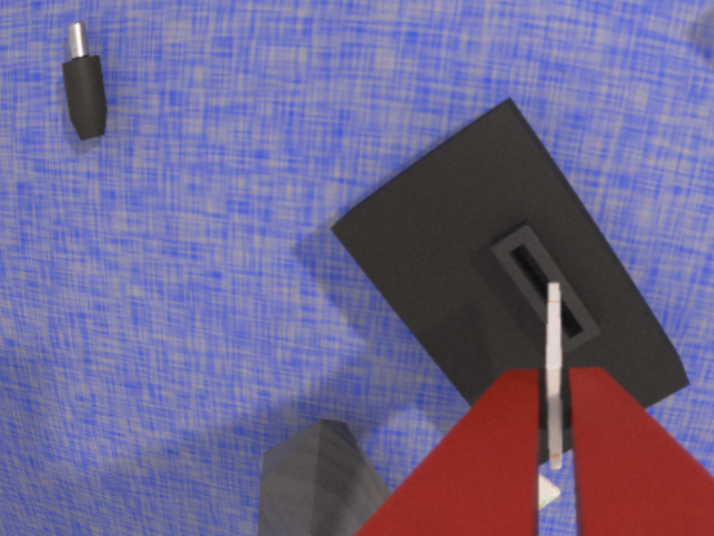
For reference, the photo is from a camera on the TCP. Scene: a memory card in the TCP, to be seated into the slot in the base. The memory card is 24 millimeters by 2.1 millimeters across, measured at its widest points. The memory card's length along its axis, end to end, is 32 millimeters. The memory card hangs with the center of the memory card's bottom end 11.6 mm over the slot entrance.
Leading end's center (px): [555, 331]
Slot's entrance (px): [547, 292]
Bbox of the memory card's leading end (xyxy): [549, 282, 561, 375]
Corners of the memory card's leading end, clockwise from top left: [549, 283], [559, 282], [561, 375], [552, 375]
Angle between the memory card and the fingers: 9.1°
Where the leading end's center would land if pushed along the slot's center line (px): [555, 311]
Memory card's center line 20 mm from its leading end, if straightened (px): [556, 373]
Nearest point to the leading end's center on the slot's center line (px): [547, 311]
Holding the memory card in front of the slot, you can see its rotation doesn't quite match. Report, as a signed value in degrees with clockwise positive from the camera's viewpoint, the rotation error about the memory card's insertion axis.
+31.3 degrees
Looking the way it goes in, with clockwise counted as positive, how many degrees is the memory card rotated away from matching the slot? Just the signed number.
+31.3
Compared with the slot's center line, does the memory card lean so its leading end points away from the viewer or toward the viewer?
Toward
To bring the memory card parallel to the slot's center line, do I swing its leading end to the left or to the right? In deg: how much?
Left, 1.1°
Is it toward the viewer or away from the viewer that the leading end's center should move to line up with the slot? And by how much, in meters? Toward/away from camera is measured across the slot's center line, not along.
Toward, 0.0048 m
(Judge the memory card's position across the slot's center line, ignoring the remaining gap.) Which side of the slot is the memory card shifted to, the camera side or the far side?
The far side, 4.8 mm.
